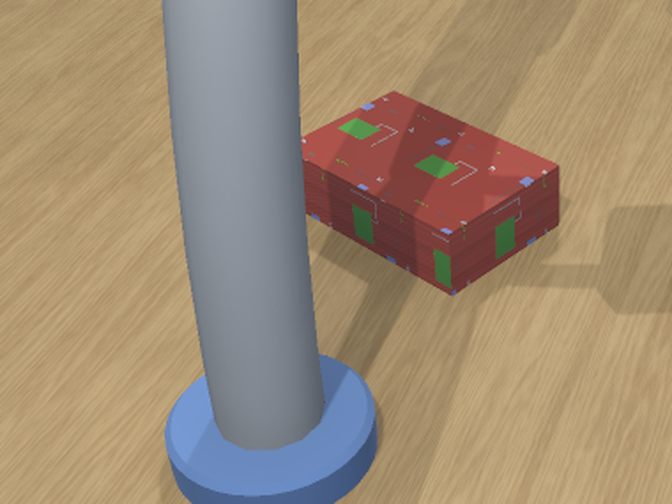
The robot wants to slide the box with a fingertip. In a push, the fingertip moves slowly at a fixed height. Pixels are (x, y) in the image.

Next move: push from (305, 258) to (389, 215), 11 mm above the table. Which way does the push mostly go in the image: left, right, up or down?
right

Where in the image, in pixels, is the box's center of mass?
(420, 185)

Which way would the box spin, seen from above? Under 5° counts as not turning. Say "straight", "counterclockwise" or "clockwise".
straight
